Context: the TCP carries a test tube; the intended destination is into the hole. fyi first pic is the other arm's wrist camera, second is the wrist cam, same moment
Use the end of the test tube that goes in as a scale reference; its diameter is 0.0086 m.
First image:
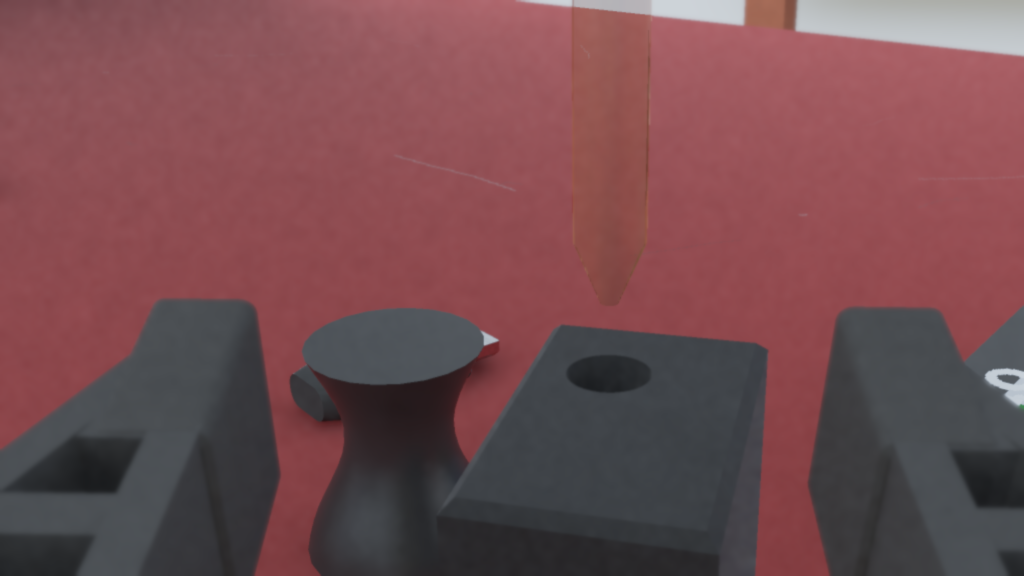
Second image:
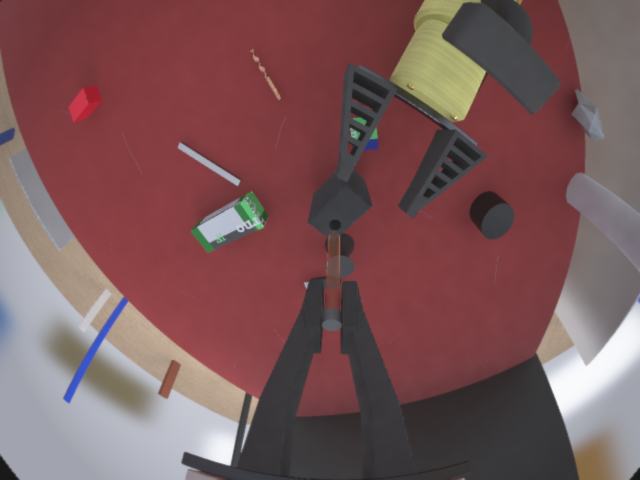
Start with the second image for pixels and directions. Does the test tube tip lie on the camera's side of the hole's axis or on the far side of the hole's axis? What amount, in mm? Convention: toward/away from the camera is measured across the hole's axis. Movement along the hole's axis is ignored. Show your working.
The second image: leading end at x=334, y=231, hole at x=335, y=225
The first image: leading end at x=609, y=302, hole at x=609, y=373
Let g be the gap along the axis, d the offset away from the second image's camera, and s the offset to the right in the second image
s ≈ -0.4 mm
In the second image it looks 5.2 mm out along the axis: 0.52 g + 0.85 d = 5.2
In the first image it looks 8.3 mm out along the axis: 0.9 g + 0.38 d - 0.22 s = 8.3
Solving: g = 8.8 mm, d = 0.7 mm
So: far side, 0.7 mm
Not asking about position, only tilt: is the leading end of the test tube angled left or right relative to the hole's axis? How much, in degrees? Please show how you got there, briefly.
Leading end at x=334, y=231
50 mm back along its center line: x=333, y=275
If it were straight, that would be at x=333, y=275
The difference has a component of 0.3 px left
At about 1.62 px/mm, that's 0.3 / 1.62 = 0.2 mm
Its rear end leans asin(0.2 / 50) = 0° that way
So: 0 degrees
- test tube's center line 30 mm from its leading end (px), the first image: x=611, y=48
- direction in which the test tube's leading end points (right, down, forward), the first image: [0.02, 0.93, 0.38]
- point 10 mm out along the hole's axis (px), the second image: x=334, y=231
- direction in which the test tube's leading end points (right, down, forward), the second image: [0.05, -0.53, 0.85]
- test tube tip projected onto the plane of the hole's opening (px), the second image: x=334, y=225
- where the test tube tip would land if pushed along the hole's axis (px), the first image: x=609, y=370
